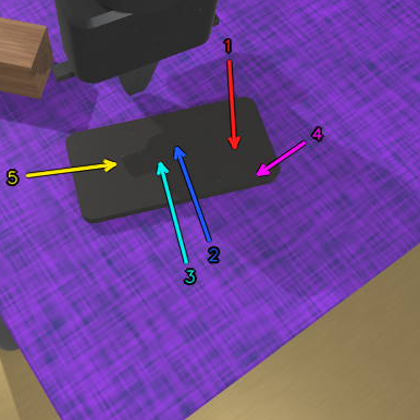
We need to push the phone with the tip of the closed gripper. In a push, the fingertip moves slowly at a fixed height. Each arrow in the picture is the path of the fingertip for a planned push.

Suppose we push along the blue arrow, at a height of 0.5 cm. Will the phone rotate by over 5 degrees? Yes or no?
Yes
